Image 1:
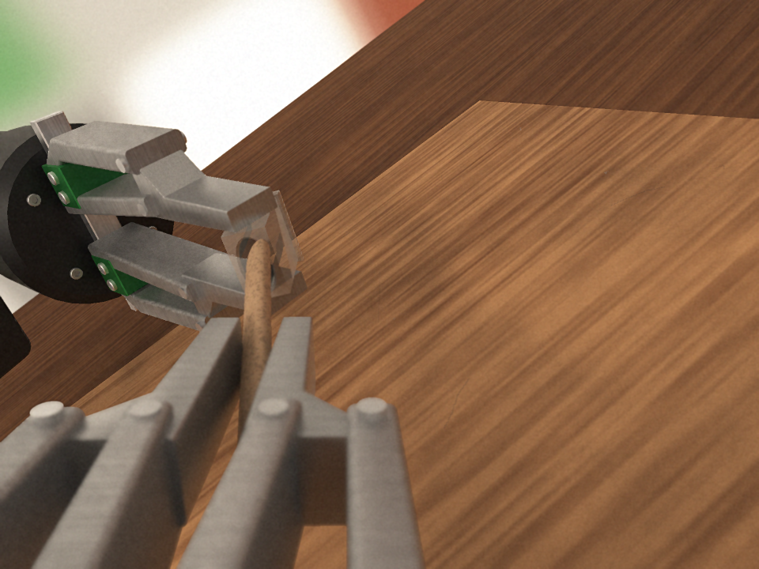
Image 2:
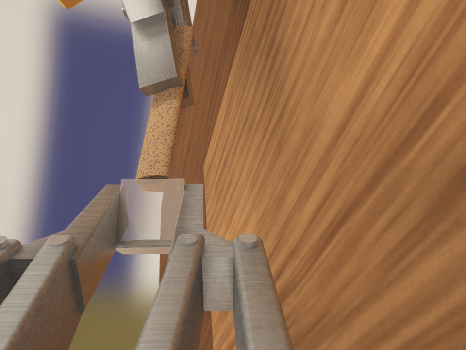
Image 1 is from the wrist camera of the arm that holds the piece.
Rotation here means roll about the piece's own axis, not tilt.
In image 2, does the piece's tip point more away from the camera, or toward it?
toward
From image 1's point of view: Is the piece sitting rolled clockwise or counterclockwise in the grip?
clockwise
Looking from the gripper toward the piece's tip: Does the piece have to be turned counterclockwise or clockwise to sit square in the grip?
counterclockwise
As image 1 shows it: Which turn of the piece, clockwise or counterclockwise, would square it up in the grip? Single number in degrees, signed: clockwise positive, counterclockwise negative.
-15
